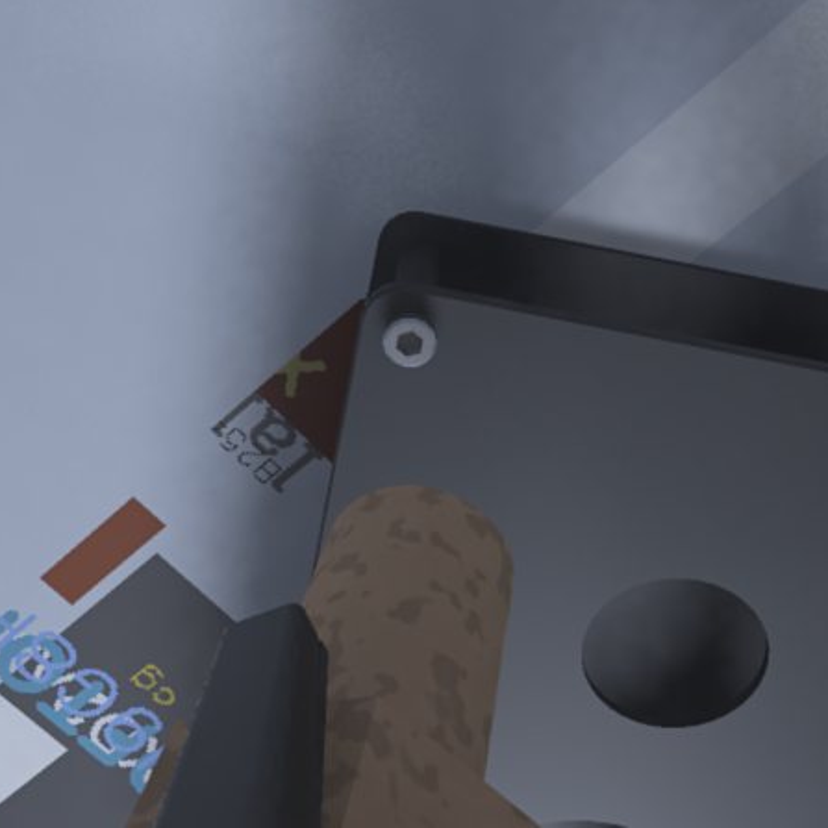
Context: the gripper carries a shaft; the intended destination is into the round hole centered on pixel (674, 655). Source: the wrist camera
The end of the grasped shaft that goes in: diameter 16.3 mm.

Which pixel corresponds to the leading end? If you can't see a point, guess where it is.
(423, 551)

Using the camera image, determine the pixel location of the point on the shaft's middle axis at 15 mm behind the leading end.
(390, 673)

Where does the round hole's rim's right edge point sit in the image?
(769, 648)

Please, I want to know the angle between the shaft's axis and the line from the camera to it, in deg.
39

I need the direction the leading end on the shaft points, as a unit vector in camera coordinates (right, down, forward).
[0.21, -0.40, 0.89]

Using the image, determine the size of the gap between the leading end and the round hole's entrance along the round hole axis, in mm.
23.9

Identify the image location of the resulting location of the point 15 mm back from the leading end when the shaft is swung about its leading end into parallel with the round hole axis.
(415, 668)

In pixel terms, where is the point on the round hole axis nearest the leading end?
(716, 825)

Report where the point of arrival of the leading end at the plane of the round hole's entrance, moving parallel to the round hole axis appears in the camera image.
(432, 419)

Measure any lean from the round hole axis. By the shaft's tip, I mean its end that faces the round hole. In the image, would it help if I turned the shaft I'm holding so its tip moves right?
No

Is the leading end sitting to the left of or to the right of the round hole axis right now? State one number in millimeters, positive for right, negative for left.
-23.2

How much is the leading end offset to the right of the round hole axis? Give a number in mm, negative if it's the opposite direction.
-23.2

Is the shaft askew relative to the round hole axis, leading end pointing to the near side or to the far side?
near side

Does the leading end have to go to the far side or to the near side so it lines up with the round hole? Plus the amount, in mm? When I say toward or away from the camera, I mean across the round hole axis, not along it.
33.0 mm to the far side

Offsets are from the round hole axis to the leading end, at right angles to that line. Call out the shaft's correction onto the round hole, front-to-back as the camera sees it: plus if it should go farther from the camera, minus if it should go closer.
+33.0 mm
